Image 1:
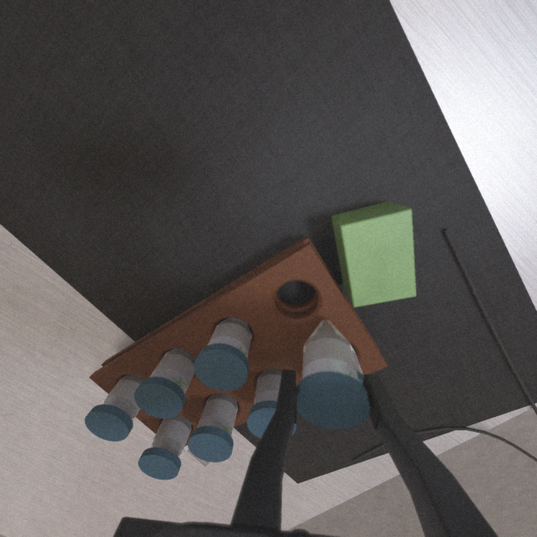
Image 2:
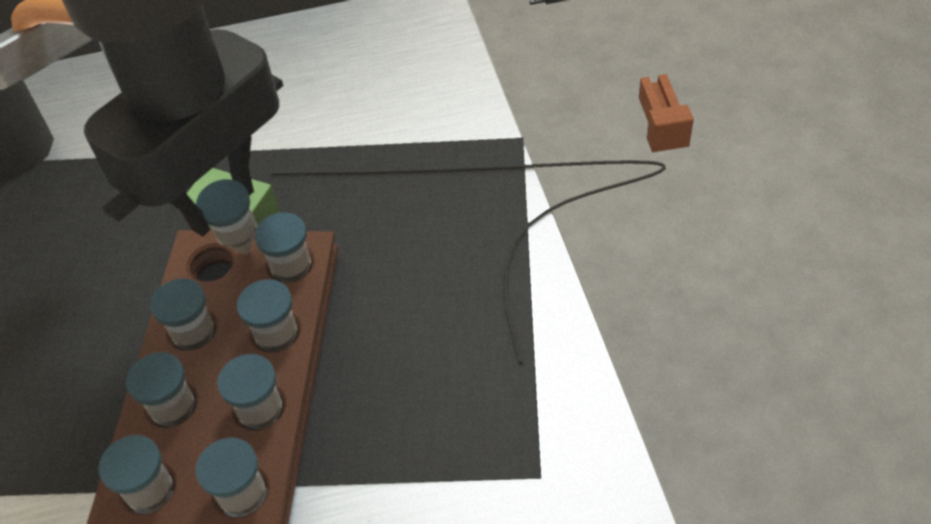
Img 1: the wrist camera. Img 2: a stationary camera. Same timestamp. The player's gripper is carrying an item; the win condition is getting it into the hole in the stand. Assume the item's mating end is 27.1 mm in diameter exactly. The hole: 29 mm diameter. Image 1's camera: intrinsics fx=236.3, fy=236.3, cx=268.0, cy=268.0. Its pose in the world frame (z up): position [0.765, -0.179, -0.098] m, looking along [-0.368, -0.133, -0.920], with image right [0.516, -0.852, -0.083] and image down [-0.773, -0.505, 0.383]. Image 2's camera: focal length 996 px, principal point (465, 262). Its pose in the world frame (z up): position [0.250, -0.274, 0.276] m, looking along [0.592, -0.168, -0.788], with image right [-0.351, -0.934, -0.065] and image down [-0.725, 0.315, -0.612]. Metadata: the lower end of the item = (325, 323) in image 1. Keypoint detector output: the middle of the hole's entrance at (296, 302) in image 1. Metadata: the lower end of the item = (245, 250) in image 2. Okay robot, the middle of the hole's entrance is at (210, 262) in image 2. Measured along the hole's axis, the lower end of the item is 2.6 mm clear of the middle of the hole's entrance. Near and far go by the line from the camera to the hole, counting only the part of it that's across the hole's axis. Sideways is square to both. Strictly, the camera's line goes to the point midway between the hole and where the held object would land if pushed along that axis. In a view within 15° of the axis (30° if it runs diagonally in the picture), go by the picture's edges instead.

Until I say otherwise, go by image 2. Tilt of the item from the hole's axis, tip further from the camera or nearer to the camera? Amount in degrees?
6° further
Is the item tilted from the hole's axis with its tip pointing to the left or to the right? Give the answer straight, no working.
right
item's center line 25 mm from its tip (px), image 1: (327, 352)
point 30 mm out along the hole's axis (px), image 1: (298, 330)
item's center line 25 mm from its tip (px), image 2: (235, 229)
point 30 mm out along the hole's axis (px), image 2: (198, 233)
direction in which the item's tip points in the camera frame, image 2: [0.06, 0.52, 0.85]
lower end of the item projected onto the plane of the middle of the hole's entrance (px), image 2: (246, 252)
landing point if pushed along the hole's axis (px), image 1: (325, 321)
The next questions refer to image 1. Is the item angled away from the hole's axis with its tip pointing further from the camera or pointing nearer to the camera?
nearer
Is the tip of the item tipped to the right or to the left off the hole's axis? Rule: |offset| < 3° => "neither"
right
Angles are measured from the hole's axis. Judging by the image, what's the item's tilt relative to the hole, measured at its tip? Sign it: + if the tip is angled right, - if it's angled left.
6°
